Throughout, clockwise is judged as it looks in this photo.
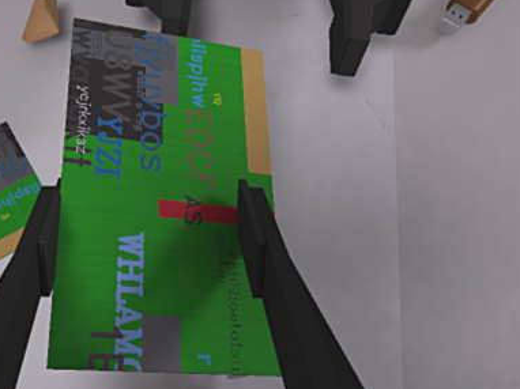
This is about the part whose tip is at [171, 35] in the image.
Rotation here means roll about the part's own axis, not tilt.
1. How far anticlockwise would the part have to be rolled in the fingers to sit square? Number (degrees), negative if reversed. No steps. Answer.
17
